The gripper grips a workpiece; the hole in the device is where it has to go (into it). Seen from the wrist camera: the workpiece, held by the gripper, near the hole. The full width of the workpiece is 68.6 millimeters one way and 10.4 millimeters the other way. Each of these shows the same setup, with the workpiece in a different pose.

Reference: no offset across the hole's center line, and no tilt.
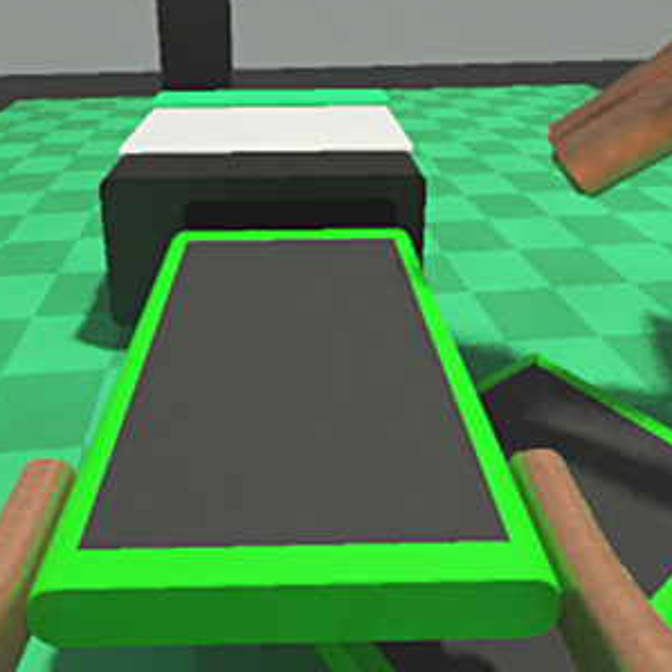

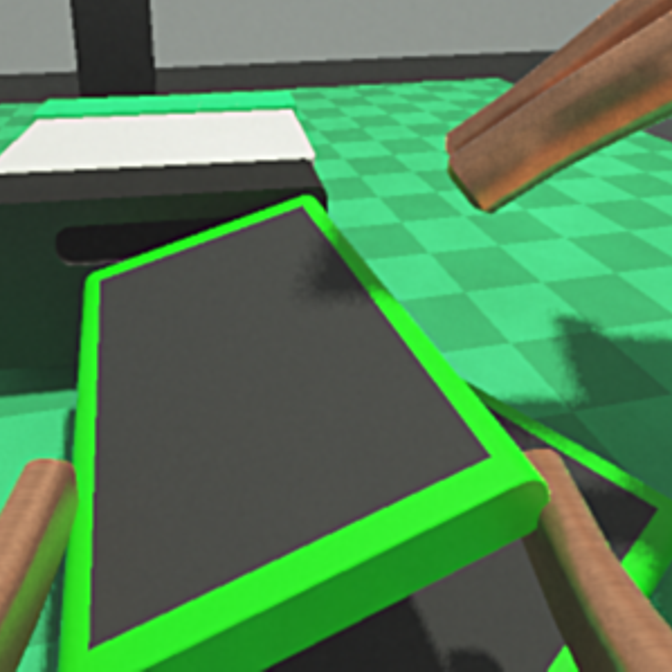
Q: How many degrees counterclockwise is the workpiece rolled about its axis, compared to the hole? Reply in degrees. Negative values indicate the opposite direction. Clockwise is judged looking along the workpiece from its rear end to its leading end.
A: +14
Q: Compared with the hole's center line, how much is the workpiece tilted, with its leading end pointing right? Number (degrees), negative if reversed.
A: -9
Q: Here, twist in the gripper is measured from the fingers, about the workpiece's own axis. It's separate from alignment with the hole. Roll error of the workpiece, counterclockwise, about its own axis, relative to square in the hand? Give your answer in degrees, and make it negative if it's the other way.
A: +14
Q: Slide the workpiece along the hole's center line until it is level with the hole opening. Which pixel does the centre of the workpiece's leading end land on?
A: (207, 237)

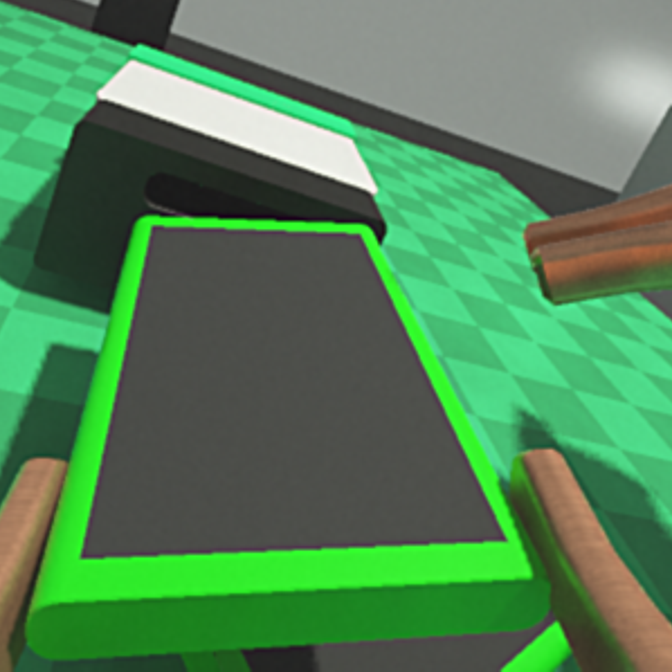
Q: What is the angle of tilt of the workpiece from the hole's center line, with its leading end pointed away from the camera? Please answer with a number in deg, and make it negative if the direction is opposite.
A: -1
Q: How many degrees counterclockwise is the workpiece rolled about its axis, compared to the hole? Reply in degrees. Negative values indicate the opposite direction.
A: +16
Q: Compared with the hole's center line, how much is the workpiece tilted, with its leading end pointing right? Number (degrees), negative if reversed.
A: -3
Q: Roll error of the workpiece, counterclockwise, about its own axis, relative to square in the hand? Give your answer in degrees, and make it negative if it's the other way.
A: -6
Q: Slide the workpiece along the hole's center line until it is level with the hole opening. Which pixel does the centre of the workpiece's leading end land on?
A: (255, 206)

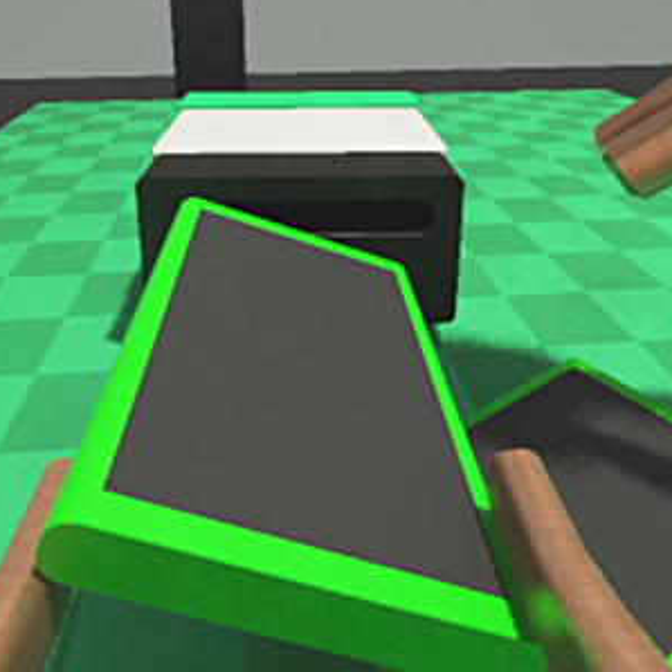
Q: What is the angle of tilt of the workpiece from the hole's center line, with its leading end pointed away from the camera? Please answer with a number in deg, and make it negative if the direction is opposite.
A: 0
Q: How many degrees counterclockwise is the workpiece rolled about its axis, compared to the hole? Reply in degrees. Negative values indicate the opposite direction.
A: -20
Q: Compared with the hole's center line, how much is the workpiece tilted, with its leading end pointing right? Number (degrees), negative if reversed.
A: -1
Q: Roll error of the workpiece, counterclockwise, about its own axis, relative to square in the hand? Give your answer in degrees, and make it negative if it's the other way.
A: -20
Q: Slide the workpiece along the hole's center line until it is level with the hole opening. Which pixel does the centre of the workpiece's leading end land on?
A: (293, 218)

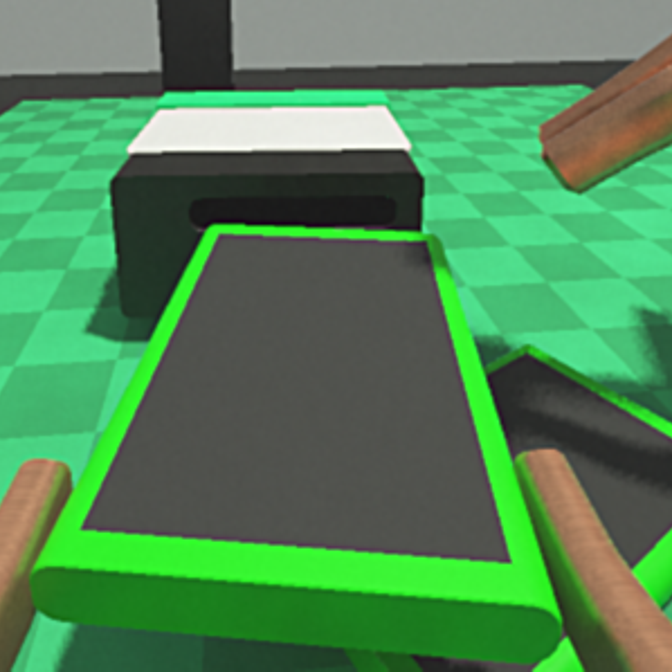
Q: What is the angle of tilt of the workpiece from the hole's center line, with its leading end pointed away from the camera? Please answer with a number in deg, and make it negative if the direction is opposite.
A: 0
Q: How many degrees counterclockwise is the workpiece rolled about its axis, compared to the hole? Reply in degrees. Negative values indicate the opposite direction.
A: -1
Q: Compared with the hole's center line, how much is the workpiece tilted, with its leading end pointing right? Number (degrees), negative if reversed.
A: +6
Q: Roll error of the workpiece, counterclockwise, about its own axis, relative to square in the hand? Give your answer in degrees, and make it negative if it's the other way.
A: -1
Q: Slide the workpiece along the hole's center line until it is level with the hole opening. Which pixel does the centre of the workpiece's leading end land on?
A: (317, 205)

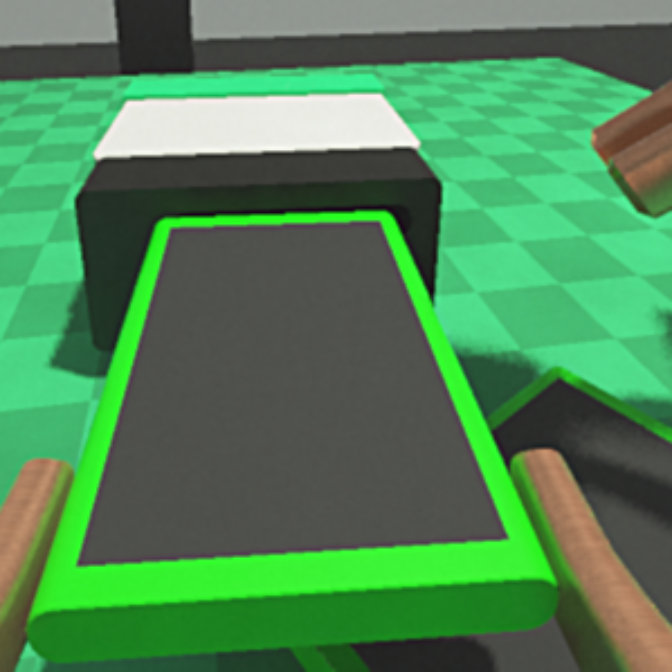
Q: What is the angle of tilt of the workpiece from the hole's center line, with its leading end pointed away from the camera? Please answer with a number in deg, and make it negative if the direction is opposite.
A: -1
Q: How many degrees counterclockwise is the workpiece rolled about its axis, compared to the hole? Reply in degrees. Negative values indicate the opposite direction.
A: 0
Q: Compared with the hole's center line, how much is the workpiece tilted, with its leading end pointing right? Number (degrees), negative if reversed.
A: +1
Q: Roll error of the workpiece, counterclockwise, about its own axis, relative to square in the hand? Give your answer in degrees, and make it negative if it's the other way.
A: 0
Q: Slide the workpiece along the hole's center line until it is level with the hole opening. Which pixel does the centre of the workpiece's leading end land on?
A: (275, 227)

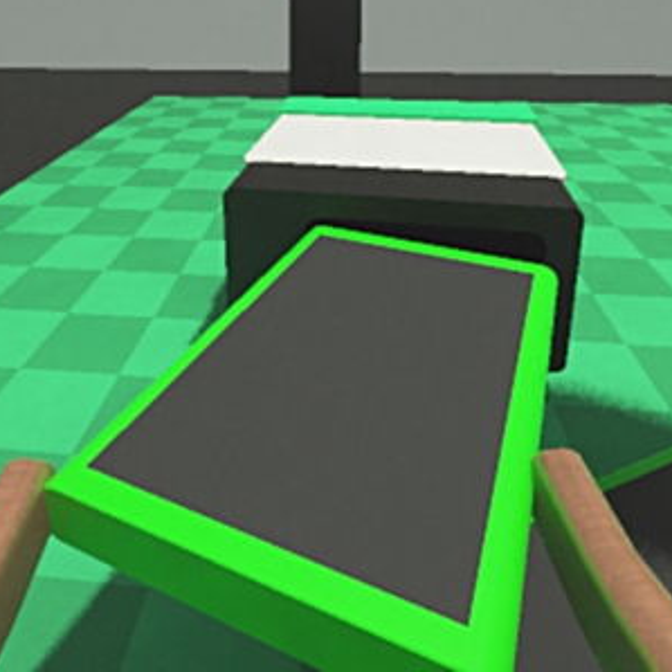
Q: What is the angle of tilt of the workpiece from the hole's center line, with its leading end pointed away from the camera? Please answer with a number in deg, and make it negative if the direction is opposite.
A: +1
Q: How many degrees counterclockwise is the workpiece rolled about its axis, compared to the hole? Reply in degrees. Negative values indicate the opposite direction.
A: 0
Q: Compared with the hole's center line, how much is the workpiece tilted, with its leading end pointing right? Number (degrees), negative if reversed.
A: +14
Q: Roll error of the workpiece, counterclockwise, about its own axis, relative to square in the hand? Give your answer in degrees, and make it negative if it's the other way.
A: 0
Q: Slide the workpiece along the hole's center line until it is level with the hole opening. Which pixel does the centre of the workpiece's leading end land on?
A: (423, 244)

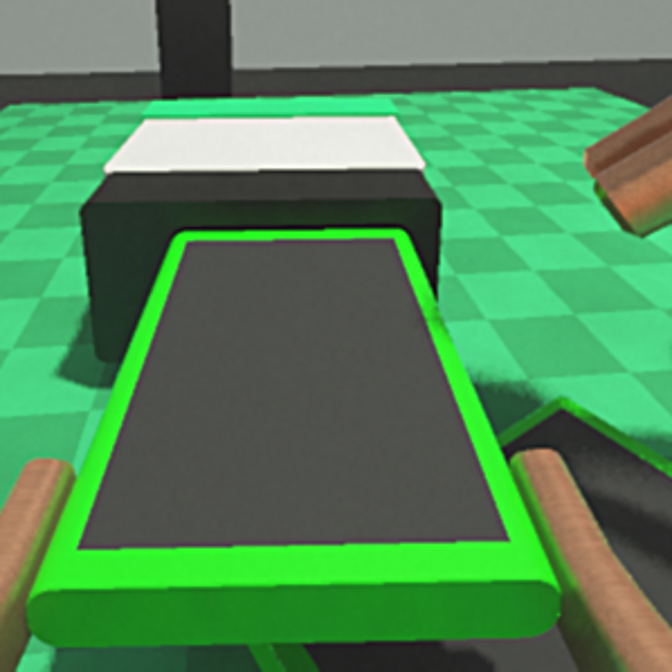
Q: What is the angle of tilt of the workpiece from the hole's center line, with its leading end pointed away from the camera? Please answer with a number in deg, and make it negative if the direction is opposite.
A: 0
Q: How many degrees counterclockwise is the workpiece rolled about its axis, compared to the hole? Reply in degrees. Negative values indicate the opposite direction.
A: 0
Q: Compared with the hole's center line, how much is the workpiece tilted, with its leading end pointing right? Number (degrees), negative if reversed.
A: 0
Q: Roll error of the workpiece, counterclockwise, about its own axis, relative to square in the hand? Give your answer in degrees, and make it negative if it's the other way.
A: 0
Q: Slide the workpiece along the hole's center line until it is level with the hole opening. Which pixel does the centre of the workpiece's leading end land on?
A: (290, 244)
